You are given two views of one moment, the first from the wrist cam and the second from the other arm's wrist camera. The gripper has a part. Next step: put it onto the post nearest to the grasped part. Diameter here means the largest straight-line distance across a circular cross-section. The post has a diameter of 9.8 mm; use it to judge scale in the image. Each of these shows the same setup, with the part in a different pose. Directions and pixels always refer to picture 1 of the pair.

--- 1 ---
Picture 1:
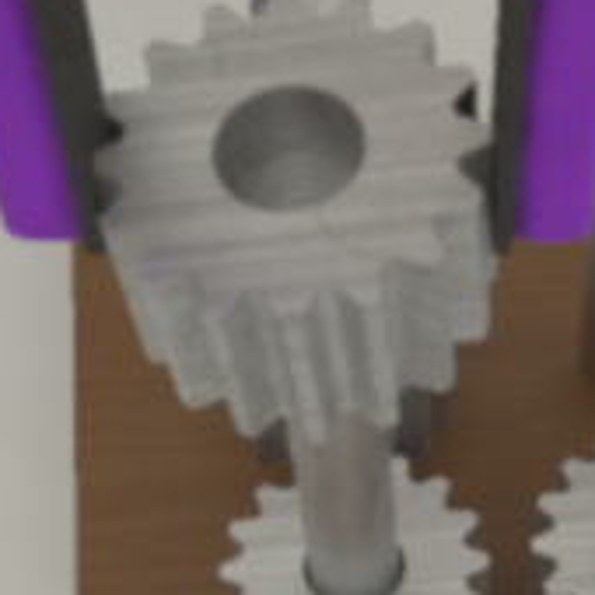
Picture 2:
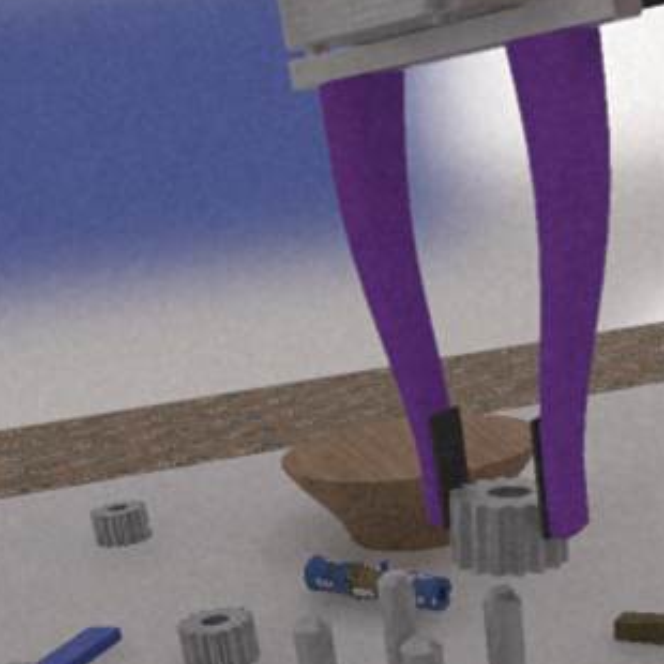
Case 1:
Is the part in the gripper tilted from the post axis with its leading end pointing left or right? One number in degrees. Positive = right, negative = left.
2.6
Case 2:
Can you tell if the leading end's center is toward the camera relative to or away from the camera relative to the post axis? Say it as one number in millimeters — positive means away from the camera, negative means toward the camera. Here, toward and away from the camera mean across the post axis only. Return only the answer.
-4.4
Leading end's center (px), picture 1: (315, 284)
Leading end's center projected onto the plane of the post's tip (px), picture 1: (321, 333)

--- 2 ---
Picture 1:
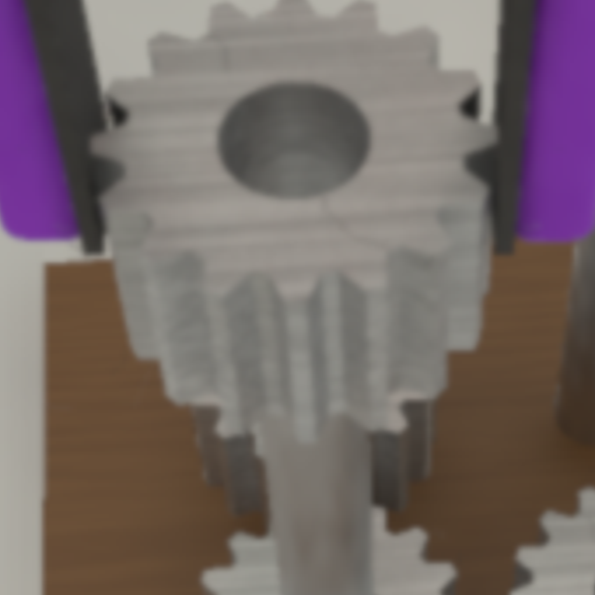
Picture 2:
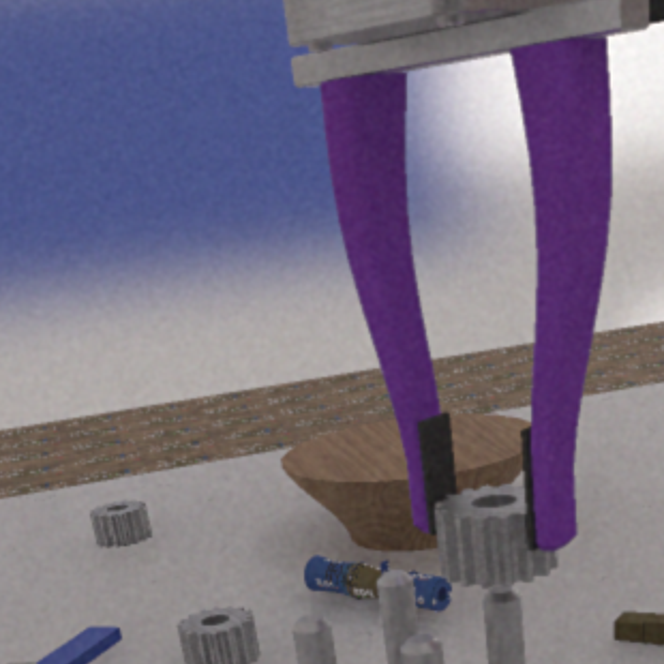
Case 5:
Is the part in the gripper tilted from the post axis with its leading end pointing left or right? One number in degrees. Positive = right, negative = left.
0.0
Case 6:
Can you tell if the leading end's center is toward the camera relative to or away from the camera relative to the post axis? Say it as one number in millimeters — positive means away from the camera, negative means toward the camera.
0.0
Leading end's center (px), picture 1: (305, 290)
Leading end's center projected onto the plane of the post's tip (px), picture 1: (308, 333)

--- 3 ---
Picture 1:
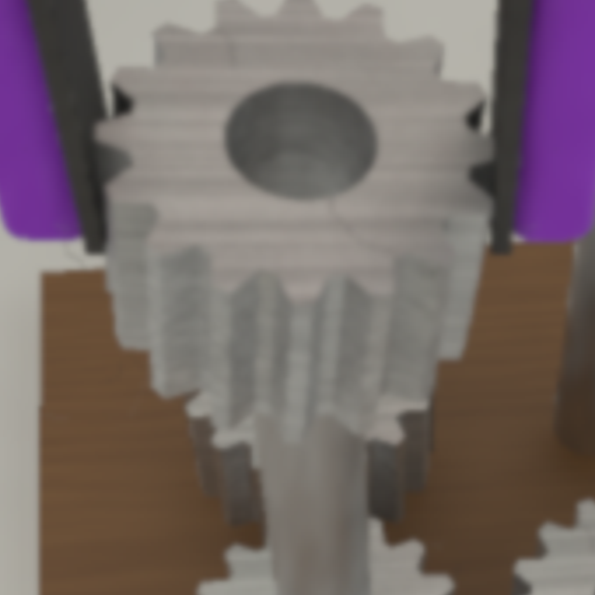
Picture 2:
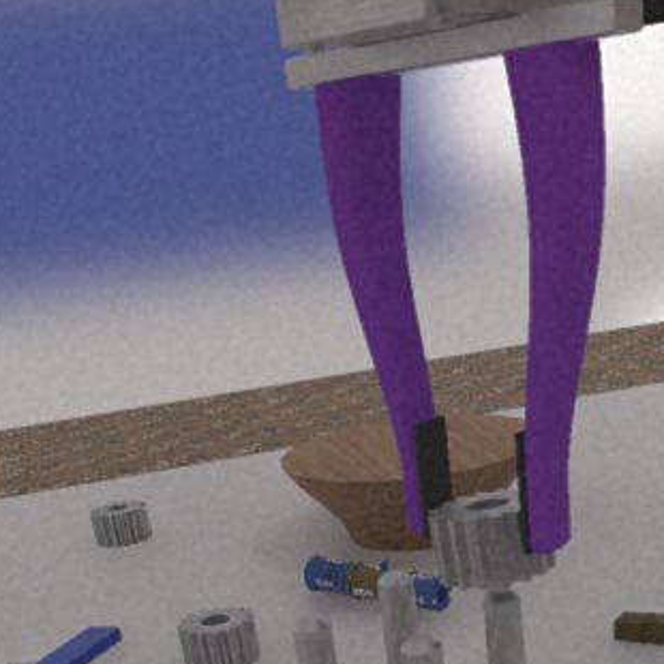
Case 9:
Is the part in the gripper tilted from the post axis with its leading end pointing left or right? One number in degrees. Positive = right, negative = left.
-5.3
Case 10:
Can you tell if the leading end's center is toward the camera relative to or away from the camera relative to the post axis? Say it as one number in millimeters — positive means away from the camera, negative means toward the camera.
1.8
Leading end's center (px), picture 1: (292, 289)
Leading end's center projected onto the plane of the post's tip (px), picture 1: (295, 331)
